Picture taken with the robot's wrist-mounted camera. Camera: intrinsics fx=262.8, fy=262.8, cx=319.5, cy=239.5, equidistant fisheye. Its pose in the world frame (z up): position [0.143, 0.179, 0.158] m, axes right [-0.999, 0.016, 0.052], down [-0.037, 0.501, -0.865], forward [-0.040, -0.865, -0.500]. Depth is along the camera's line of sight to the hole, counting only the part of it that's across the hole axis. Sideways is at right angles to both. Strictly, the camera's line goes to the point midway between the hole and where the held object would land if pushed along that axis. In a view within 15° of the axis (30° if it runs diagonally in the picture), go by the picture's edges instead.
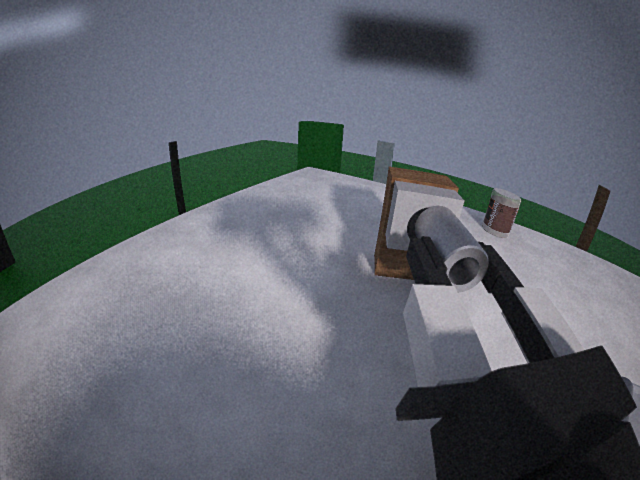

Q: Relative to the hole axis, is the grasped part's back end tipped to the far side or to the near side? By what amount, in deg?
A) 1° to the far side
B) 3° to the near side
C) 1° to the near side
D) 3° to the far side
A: D

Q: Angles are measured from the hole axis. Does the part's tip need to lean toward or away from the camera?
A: It needs to lean away from the camera.

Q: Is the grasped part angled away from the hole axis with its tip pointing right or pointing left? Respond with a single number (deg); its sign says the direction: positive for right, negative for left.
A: -4

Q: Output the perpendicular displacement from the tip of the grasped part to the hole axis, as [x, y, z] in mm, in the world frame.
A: [5.1, -1.0, -3.2]

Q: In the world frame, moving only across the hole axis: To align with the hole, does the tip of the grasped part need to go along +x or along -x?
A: +x

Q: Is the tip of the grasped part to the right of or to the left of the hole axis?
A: right

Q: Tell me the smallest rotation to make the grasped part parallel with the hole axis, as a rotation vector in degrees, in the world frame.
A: [0, 0, -5]

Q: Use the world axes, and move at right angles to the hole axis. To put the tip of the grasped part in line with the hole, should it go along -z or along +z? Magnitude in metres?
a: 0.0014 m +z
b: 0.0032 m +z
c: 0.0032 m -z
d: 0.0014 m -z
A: c

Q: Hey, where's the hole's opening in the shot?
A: (428, 228)

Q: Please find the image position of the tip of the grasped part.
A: (435, 226)

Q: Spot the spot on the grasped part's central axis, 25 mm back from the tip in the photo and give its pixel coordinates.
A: (446, 242)

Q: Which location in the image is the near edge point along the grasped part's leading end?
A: (427, 208)

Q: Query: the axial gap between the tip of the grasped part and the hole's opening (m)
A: 0.0018

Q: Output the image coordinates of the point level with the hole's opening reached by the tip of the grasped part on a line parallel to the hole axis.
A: (435, 225)
